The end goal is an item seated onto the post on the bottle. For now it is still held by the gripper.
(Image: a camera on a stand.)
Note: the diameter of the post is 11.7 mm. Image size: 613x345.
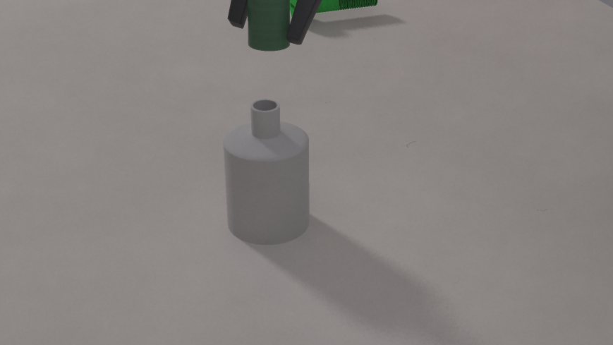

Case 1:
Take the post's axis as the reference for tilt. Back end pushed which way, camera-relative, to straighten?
Toward the camera.
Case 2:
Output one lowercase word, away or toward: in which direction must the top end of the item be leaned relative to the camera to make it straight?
toward
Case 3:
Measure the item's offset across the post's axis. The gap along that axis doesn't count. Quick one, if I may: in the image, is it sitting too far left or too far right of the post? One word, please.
right
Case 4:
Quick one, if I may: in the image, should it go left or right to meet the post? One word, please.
left
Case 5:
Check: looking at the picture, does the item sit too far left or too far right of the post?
Too far right
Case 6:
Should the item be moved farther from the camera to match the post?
No
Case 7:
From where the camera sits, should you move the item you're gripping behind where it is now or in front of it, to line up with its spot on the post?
In front
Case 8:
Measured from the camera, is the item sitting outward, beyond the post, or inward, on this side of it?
Outward
